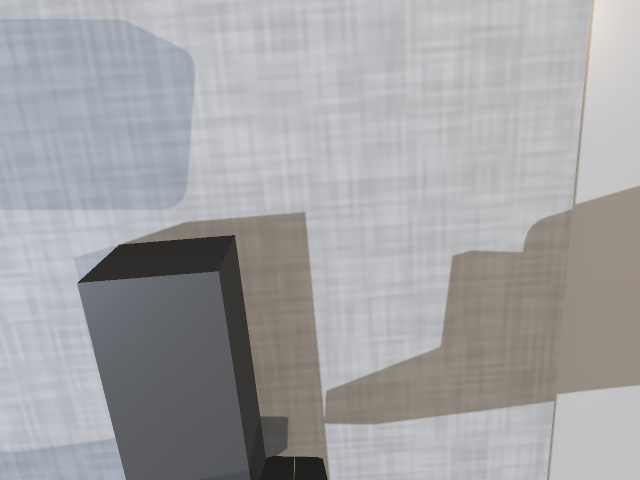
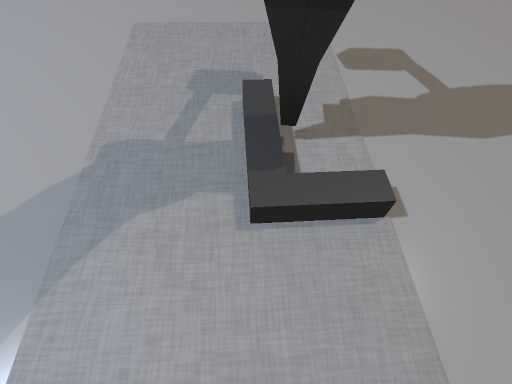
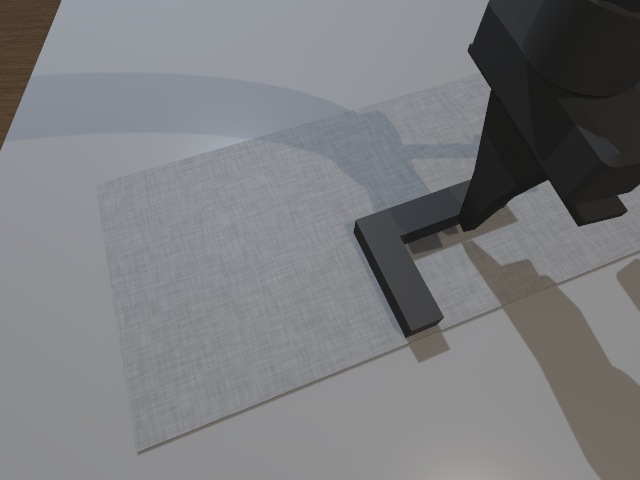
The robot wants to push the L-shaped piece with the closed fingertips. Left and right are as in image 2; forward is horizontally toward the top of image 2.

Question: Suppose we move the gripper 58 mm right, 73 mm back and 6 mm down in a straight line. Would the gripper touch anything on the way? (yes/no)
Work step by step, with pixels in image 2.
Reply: Path of the gripper's tip: [288, 122] to [374, 201]
Height above the table: 18 mm to 12 mm
After 62 mm, a finger hits the L-shaped piece at [356, 170].
Answer: yes
